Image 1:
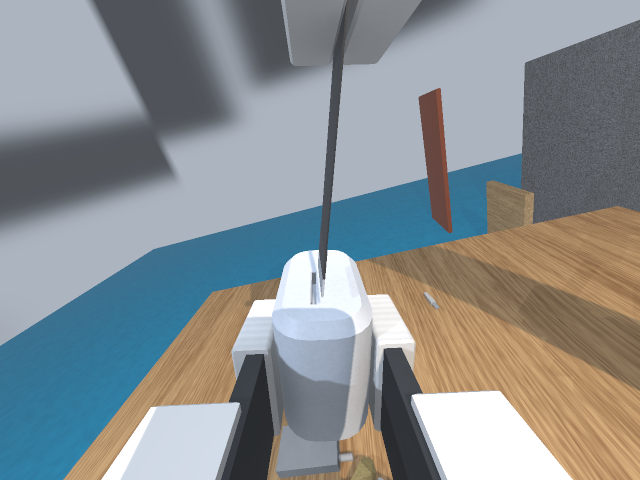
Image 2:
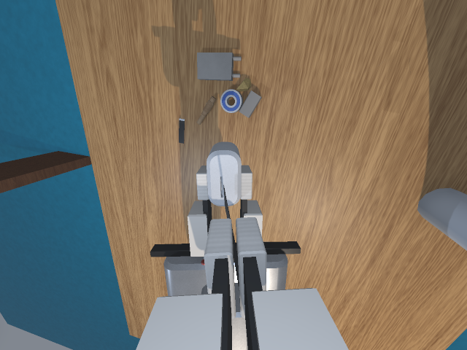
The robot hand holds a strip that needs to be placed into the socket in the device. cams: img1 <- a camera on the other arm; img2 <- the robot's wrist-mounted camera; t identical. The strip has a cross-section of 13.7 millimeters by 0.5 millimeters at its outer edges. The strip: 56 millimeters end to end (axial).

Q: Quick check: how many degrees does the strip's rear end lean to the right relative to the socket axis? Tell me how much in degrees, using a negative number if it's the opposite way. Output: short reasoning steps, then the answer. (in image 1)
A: Leading end at (320, 279)
30 mm back along its center line: (331, 131)
If it were straight, that would be at (313, 131)
The difference has a component of 17.9 px to the right
At about 5.65 px/mm, that's 17.9 / 5.65 = 3.2 mm
Its rear end leans asin(3.2 / 30) = 6° that way, so its leading end points to the left
Answer: 6

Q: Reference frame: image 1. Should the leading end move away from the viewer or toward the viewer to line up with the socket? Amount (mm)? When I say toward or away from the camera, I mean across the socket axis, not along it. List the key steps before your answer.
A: Image 1: leading end at (320, 279), socket at (313, 285)
Image 2: leading end at (224, 194), socket at (221, 187)
Let g be the gap along the axis, d the offset away from image 1's camera, and s the offset to the right in image 1
s ≈ 1.6 mm
In image 1 it looks 1.4 mm out along the axis: 0.85 g + 0.53 d - 0.01 s = 1.4
In image 2 it looks 4.4 mm out along the axis: 0.41 g - 0.91 d - 0.12 s = 4.4
Solving: g = 3.8 mm, d = -3.4 mm
Answer: away, 3.4 mm

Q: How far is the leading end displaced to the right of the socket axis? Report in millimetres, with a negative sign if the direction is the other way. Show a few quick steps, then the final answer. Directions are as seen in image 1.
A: Leading end at (320, 279), socket at (313, 285)
Gap along the axis ≈ 3.7 mm
Pushed straight in, it lands at (321, 293)
Its miss has a component of 6.8 px to the right
Scale that way ≈ 4.27 px/mm
Offset = 6.8 / 4.27 = 1.6 mm
Answer: 1.6

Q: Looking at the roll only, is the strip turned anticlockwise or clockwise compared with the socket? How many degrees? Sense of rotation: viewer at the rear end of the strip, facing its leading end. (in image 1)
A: anticlockwise, 2°
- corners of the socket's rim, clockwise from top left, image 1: (311, 271), (316, 271), (316, 303), (311, 303)
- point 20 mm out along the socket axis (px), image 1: (309, 203)
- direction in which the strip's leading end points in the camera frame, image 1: [-0.07, 0.92, 0.37]
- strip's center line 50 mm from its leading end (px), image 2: (235, 257)
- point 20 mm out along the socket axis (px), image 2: (220, 202)
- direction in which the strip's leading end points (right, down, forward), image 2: [-0.13, -0.35, 0.93]
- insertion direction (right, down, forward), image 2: [-0.03, -0.34, 0.94]
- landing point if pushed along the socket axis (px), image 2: (224, 192)

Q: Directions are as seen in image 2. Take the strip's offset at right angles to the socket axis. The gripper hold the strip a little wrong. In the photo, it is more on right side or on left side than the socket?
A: Right side
